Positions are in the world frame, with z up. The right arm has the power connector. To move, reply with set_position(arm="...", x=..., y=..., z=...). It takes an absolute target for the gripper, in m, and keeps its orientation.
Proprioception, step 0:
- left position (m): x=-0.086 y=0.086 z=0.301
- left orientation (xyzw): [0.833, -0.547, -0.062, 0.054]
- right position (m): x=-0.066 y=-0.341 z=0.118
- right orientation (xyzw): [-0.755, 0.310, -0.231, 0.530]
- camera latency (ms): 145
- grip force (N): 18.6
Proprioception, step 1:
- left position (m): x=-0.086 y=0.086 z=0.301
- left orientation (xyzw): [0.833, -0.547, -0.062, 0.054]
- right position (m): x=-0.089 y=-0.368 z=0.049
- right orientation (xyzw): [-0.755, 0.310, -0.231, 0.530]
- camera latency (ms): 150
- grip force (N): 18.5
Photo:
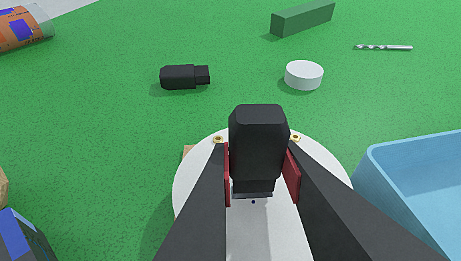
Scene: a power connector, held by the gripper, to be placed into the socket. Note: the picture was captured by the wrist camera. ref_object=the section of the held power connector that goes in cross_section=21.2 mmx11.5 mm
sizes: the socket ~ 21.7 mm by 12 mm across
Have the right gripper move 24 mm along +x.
set_position(arm="right", x=-0.065, y=-0.368, z=0.049)

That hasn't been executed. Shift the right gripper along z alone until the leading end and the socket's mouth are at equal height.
set_position(arm="right", x=-0.089, y=-0.368, z=0.045)

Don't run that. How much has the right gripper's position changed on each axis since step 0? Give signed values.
x=-0.023 y=-0.027 z=-0.069
